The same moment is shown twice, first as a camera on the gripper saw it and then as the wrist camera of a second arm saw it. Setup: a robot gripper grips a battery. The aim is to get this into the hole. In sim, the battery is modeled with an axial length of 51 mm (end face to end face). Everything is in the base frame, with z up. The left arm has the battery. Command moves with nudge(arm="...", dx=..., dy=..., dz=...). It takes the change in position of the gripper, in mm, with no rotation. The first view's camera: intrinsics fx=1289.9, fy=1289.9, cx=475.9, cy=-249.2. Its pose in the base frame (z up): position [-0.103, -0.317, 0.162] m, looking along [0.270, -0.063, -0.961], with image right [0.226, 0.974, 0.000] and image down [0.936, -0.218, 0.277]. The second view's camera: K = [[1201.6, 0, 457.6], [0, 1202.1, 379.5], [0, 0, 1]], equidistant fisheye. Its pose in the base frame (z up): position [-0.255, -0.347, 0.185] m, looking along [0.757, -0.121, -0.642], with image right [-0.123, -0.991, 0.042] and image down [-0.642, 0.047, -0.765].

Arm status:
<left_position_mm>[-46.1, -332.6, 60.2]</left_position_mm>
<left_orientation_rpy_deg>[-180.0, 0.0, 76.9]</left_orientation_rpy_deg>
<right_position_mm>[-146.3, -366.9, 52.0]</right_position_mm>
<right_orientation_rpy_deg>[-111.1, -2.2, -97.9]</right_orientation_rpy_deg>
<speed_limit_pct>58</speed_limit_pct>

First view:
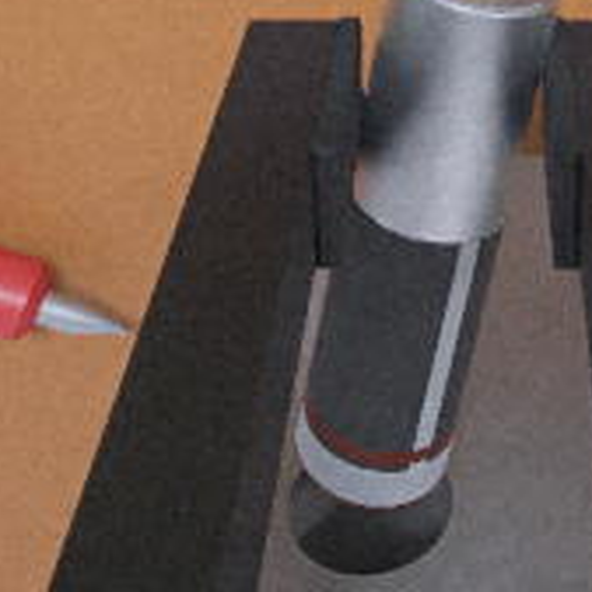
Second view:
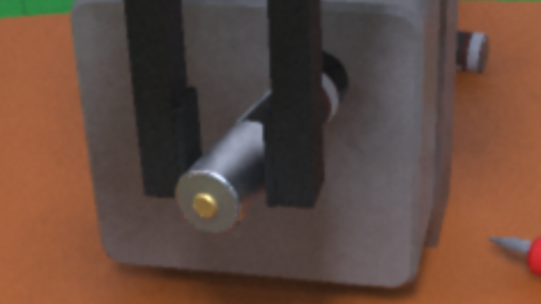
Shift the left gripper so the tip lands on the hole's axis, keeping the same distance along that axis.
nudge(arm="left", dx=0.0, dy=-0.1, dz=1.0)

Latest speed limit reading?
58%
